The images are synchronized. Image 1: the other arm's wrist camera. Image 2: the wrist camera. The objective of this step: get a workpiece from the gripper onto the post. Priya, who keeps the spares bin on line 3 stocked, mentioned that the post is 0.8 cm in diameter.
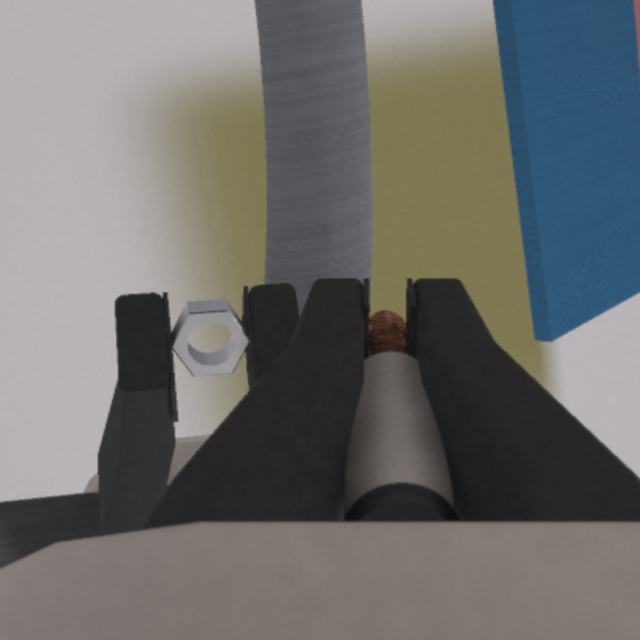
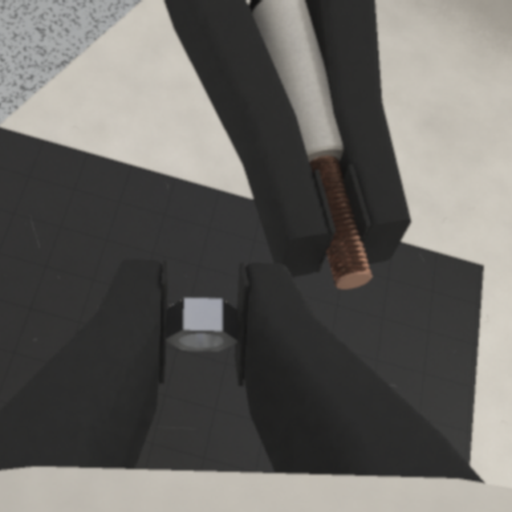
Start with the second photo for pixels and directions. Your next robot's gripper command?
Tilt the workpiece's tail end 12° right, pivoting on its leading end. Shift the workpiece 31.2 mm right and 9.7 mm away from the camera. Then push it straight on.
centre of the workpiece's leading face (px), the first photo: [211, 344]
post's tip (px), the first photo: [386, 329]
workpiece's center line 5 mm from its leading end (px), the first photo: [209, 334]
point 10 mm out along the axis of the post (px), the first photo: [384, 312]
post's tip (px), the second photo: [353, 281]
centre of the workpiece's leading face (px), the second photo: [202, 308]
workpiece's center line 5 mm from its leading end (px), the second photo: [201, 332]
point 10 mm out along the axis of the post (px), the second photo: [366, 326]
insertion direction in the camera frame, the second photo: [-0.18, -0.92, 0.35]
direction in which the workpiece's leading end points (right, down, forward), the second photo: [0.03, -0.94, 0.34]
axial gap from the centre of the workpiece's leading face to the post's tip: 1.6 mm
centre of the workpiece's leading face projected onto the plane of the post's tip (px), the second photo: [200, 301]
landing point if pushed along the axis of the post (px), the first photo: [209, 347]

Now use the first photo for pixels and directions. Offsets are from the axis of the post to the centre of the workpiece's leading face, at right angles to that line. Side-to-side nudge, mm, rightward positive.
31.2 mm

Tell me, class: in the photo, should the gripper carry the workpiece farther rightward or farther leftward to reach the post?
It should carry it farther rightward.
